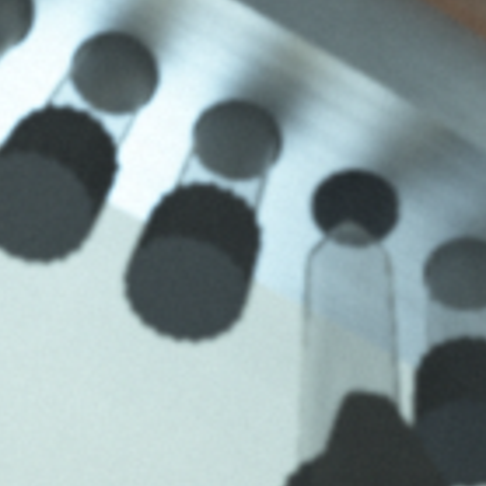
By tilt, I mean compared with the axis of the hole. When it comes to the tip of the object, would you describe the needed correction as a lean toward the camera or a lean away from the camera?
Toward
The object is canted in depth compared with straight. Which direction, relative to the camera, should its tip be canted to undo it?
Toward the camera
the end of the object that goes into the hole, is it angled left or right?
left
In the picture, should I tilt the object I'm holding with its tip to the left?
No
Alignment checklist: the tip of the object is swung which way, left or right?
left
